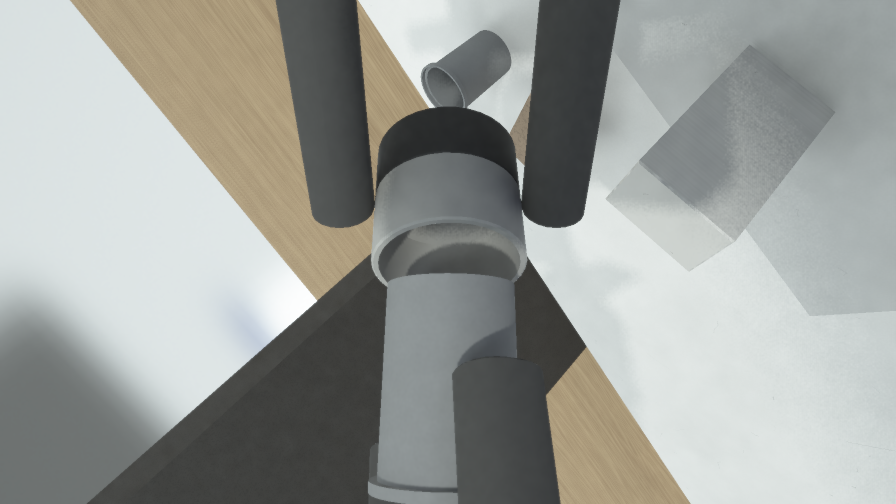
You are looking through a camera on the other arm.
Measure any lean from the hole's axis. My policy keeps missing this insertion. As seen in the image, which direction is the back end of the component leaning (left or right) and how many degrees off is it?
Left, 2 degrees
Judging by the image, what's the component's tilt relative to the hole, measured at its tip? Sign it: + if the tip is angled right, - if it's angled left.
2°
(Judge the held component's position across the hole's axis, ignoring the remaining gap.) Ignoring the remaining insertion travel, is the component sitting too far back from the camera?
No.
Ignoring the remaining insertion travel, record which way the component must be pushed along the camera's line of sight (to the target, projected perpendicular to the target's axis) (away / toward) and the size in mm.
Away, 1.2 mm
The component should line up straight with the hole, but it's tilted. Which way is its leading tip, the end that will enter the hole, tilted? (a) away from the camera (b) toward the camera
b
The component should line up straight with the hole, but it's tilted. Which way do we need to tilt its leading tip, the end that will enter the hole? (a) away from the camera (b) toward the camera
a
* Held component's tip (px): (450, 285)
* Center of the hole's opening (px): (449, 265)
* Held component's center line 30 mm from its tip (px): (449, 447)
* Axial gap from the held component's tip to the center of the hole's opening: 5.3 mm
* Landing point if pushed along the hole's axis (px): (450, 262)
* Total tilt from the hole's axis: 22 degrees
